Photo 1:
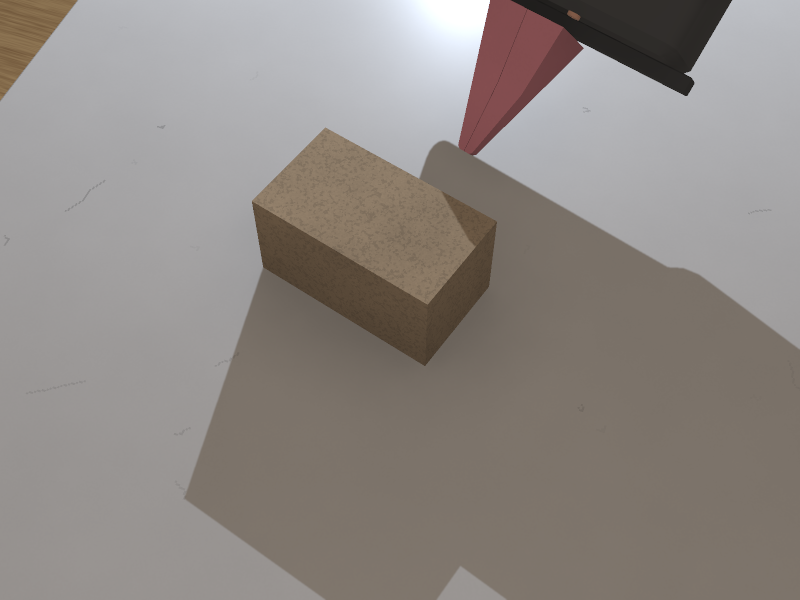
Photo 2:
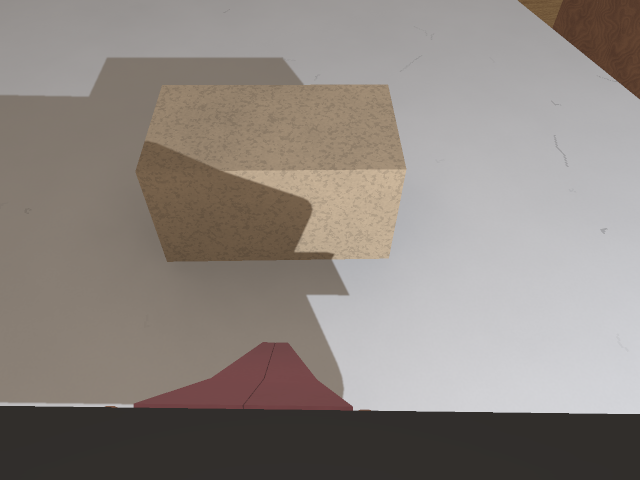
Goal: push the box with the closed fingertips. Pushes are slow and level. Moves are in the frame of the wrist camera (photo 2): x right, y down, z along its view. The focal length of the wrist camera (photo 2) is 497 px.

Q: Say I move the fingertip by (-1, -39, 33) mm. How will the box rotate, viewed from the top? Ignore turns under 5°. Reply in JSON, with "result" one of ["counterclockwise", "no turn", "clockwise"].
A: {"result": "no turn"}

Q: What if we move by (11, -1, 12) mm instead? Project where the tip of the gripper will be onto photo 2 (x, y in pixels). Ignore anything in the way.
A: (316, 336)
